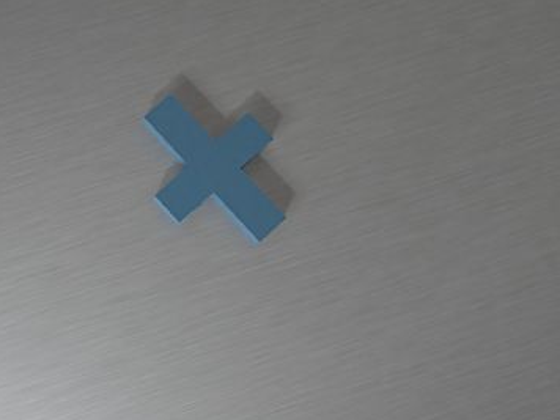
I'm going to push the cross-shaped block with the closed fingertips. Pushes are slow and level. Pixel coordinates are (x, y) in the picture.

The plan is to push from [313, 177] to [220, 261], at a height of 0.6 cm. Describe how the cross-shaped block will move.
It slides, and turns clockwise by about 45° (seen from above).
